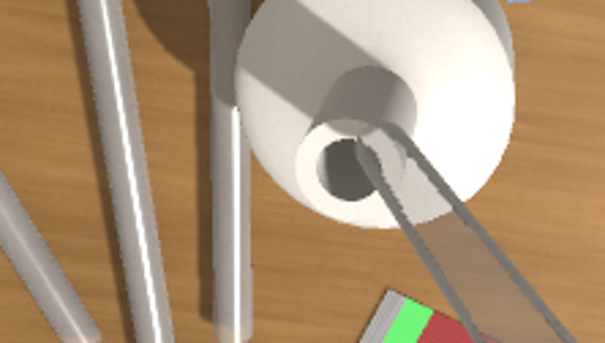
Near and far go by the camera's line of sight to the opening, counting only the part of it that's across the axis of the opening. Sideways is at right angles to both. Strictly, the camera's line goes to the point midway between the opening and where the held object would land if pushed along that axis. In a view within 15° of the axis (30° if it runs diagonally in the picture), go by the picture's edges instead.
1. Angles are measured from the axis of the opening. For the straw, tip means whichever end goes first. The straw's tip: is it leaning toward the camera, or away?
away
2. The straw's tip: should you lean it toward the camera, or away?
toward
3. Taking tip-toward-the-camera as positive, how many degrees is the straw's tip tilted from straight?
-7 degrees
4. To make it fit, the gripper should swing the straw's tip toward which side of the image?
Right
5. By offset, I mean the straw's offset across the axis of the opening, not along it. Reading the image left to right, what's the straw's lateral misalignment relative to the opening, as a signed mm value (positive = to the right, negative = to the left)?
+3.1 mm
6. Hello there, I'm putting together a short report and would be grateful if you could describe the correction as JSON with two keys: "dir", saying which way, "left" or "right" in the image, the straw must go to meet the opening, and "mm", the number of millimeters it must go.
{"dir": "left", "mm": 3.1}
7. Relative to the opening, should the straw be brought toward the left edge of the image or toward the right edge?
It should be brought toward the left edge.
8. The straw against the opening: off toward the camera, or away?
toward the camera
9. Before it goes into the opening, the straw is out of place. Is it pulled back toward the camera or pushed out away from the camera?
Pulled back
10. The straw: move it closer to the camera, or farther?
Farther
